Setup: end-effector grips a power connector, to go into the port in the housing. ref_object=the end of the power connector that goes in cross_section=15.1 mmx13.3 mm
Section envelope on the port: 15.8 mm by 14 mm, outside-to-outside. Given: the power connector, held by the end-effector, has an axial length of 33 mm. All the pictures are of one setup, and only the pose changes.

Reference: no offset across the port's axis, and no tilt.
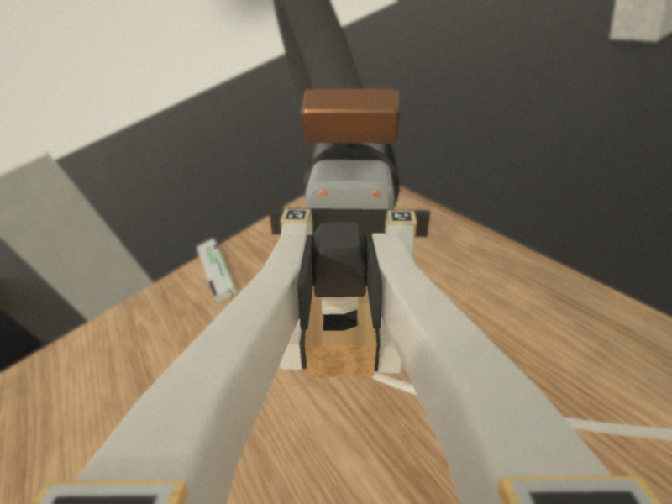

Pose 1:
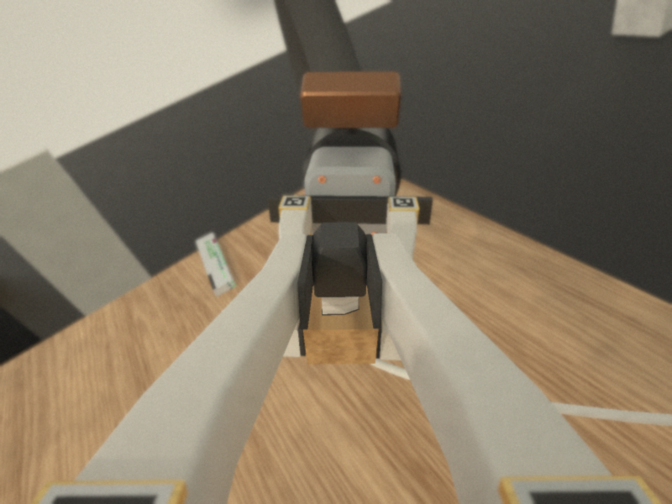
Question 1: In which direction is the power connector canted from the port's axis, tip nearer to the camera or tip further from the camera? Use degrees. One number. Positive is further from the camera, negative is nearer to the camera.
0
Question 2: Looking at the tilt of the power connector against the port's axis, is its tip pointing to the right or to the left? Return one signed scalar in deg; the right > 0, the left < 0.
0
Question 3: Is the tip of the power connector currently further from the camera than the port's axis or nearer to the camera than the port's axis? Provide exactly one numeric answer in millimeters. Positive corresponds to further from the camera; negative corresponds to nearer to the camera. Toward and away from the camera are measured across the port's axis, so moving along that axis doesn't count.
-0.1
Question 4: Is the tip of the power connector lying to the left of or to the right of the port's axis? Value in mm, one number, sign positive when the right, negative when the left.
0.0
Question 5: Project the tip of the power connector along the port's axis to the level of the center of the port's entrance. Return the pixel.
(340, 298)
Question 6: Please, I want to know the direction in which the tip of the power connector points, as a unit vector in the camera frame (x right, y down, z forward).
[0.02, 0.72, 0.70]

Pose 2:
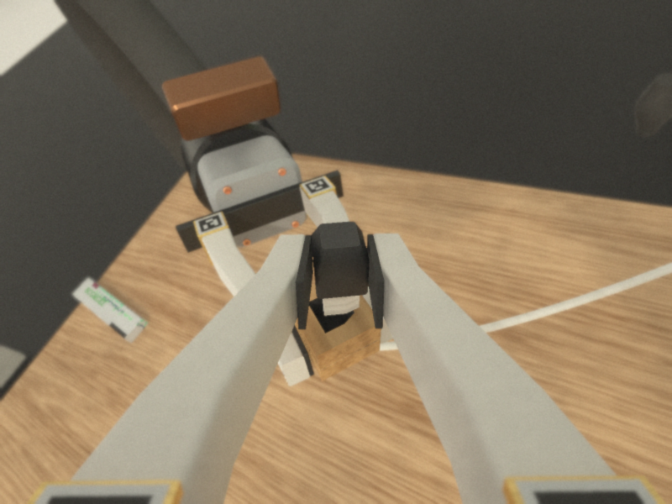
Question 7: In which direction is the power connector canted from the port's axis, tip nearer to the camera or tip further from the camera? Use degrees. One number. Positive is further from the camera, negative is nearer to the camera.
-7
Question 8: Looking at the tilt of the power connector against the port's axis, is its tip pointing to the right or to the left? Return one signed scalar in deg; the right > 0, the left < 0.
-3
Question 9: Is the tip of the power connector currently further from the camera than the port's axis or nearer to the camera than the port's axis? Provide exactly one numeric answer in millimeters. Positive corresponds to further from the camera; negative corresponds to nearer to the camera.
2.5
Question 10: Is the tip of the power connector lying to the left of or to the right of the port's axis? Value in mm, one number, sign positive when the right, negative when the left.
3.5
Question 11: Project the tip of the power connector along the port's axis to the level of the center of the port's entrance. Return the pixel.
(340, 303)
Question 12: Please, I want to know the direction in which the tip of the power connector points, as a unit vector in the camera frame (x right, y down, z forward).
[0.01, 0.72, 0.69]

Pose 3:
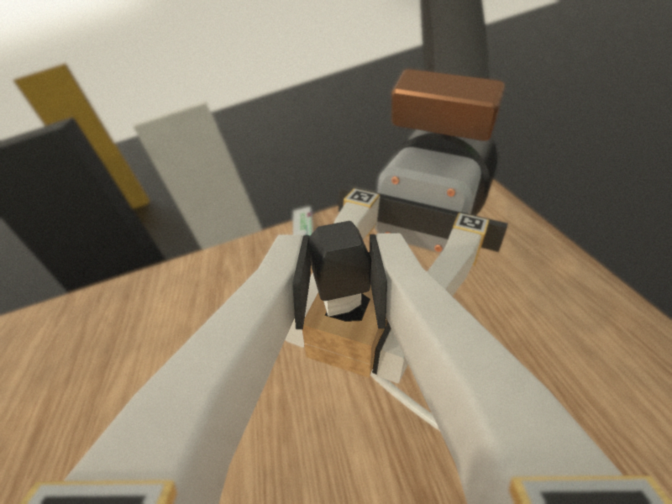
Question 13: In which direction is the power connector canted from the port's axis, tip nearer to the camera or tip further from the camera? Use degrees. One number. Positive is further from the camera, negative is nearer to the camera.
0
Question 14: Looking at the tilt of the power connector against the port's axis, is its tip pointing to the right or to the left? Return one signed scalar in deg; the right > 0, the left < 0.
0
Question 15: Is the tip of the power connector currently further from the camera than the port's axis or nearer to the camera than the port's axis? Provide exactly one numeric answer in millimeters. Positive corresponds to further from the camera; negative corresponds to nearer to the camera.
2.8
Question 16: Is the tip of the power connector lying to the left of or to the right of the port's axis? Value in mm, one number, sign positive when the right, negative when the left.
-3.2
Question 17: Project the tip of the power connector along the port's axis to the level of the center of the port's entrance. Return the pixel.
(340, 299)
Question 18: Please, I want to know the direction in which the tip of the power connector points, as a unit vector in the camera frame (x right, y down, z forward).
[0.02, 0.70, 0.71]

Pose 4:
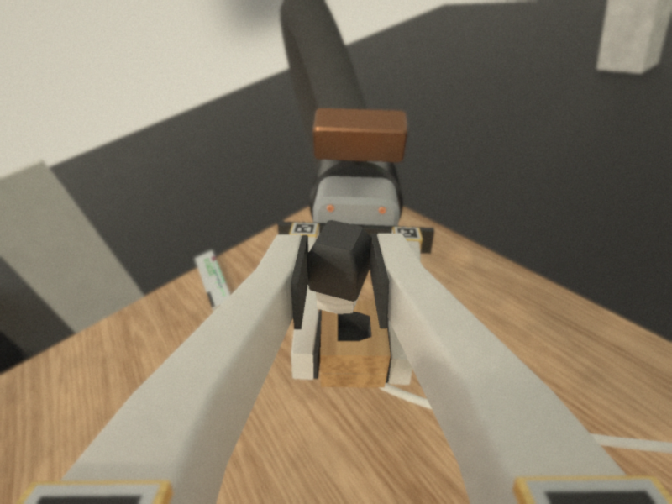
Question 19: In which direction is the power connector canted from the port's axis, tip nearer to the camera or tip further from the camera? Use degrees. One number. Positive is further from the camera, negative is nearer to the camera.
2
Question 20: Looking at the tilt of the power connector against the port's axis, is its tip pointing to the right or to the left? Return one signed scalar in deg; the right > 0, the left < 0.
2
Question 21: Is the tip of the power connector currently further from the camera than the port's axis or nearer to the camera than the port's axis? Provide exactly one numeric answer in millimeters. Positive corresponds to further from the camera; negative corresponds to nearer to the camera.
-0.7
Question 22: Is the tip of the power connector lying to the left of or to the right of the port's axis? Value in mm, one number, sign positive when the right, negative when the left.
-6.2
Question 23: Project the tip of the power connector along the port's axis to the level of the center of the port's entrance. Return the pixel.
(339, 326)
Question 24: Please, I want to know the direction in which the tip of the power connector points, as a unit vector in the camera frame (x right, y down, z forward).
[0.01, 0.72, 0.69]

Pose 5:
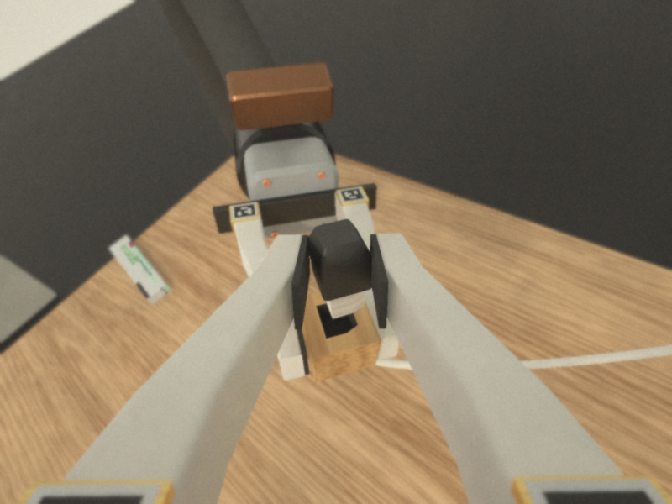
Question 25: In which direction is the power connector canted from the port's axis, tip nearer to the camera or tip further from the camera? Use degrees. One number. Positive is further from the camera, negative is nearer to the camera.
-9
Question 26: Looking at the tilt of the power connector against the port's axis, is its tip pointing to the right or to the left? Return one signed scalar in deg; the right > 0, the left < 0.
7
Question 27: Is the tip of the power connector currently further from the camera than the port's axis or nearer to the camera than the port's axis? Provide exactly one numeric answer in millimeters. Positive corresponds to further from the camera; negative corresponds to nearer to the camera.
0.6
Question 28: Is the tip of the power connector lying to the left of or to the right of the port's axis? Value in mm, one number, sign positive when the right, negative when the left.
2.2
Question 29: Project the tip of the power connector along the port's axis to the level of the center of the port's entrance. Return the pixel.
(342, 316)
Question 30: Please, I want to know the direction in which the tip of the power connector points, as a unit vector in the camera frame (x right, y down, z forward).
[0.08, 0.75, 0.66]

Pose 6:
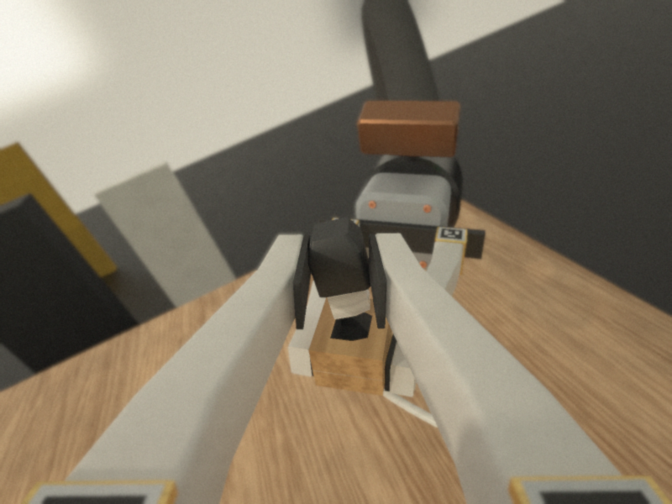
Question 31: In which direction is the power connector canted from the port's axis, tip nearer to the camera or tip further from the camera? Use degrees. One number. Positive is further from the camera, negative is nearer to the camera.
-9
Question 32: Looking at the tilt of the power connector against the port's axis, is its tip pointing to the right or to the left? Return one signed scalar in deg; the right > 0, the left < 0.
9
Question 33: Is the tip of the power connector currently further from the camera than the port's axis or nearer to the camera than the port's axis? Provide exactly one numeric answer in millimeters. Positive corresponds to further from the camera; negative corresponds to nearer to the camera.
2.5
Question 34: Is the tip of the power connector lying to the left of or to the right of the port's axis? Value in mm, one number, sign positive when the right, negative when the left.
0.8
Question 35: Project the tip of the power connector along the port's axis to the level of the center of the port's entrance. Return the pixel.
(353, 319)
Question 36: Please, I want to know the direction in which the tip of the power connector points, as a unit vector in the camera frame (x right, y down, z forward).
[0.25, 0.83, 0.51]

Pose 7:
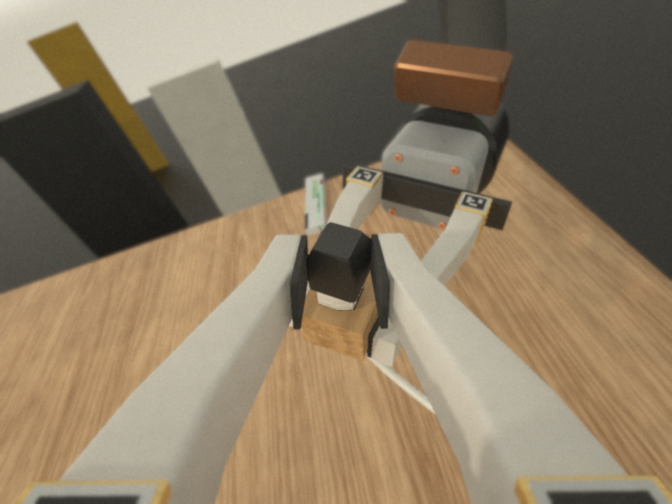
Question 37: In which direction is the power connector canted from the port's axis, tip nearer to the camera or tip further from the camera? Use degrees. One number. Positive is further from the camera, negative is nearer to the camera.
1
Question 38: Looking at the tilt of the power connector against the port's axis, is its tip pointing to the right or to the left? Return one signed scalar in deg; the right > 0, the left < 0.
-1
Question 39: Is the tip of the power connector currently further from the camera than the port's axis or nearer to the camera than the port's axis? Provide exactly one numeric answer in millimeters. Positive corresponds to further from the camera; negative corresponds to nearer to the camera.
-1.5
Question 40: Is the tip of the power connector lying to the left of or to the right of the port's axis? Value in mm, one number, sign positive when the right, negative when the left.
-0.4
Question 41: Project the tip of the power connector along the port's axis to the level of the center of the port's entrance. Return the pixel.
(342, 296)
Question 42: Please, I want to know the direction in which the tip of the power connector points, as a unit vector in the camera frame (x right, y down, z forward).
[0.05, 0.61, 0.79]
